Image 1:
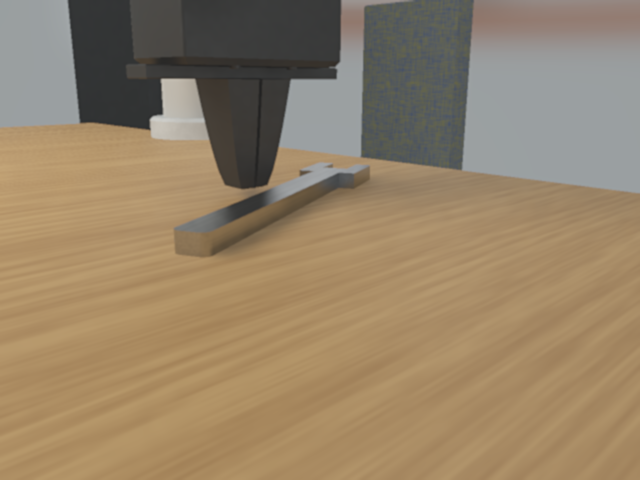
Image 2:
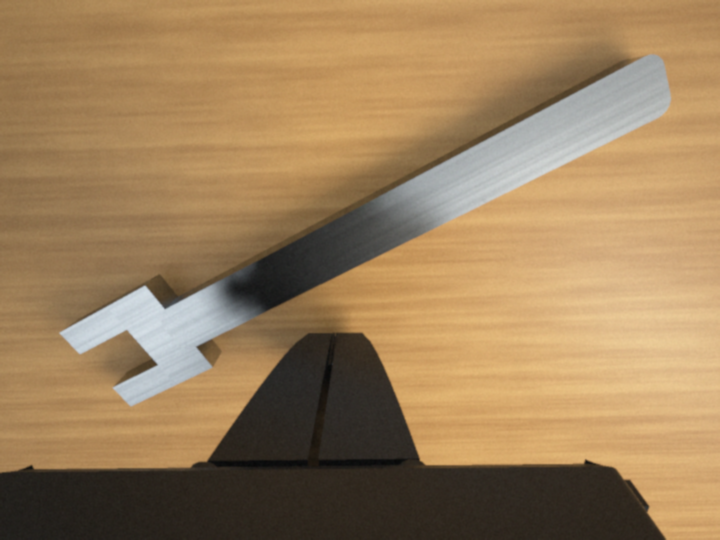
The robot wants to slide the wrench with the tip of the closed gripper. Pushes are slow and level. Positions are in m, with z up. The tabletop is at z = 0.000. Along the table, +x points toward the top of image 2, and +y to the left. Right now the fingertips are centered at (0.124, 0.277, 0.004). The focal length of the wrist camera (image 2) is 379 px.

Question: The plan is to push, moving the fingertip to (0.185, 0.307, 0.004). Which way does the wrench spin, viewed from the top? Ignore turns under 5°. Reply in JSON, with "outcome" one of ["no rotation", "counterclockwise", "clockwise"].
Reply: {"outcome": "clockwise"}
